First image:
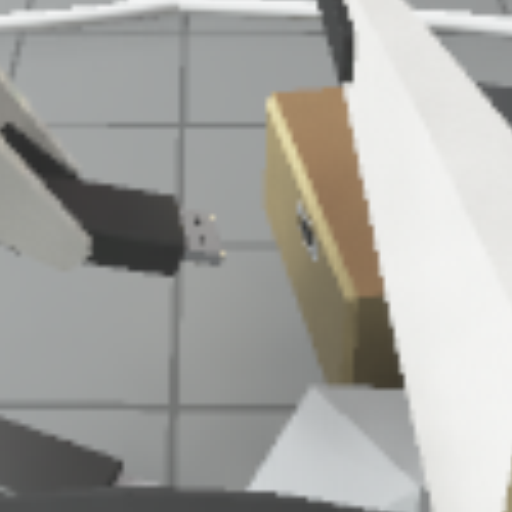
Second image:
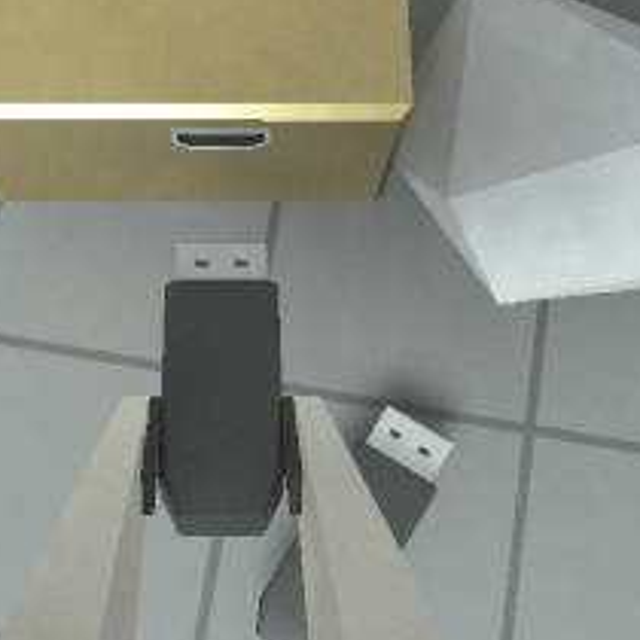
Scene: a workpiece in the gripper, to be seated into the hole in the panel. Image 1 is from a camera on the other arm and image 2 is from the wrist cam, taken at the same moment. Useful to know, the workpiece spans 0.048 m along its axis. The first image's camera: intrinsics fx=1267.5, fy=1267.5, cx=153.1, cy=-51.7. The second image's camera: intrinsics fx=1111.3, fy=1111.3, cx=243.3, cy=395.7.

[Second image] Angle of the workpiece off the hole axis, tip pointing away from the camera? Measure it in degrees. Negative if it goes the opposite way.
+18

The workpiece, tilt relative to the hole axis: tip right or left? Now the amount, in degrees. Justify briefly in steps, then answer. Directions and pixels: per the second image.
Tip at (221, 252)
30 mm back along its center line: (221, 411)
If it were straight, that would be at (222, 435)
The difference has a component of 0.3 px left
At about 6.7 px/mm, that's 0.3 / 6.7 = 0.0 mm
Its rear end leans asin(0.0 / 30) = 0° that way
So: 0°

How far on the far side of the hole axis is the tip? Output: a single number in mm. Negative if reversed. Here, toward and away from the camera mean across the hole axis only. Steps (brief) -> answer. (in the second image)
The second image: tip at (221, 252), hole at (220, 139)
The first image: tip at (215, 242), hole at (307, 233)
Let g be the gap along the axis, d the offset away from the second image's camera, and s the offset to the right in the second image
s ≈ 0.1 mm
In the second image it looks 17.5 mm out along the axis: 0.89 g + 0.46 d = 17.5
In the first image it looks -0.1 mm across the axis (down is positive): 0.77 d + 0.64 s = -0.1
Solving: g = 19.8 mm, d = -0.2 mm
So: -0.2
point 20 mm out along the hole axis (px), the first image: (215, 243)
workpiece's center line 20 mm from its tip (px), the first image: (125, 227)
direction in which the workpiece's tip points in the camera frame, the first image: [0.95, 0.21, 0.25]
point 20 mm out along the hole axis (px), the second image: (221, 253)
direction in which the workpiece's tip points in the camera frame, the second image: [-0.01, -0.84, 0.54]
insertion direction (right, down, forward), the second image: [-0.01, -0.97, 0.25]
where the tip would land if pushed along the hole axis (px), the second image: (221, 138)
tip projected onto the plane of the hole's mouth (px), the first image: (307, 232)

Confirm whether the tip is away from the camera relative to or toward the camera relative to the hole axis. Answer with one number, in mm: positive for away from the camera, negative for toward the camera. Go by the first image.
-0.2
